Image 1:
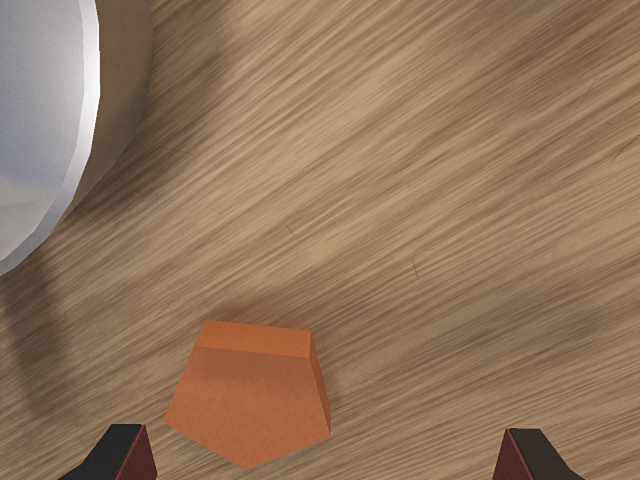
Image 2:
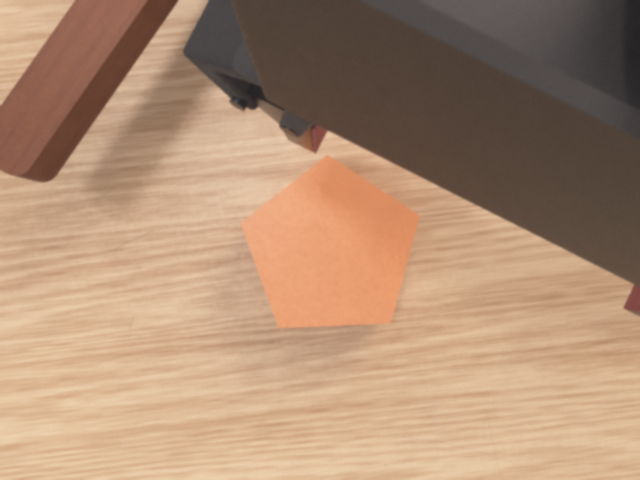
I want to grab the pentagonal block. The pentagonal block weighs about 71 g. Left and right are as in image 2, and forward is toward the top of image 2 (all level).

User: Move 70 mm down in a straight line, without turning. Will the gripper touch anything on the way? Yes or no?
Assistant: Yes
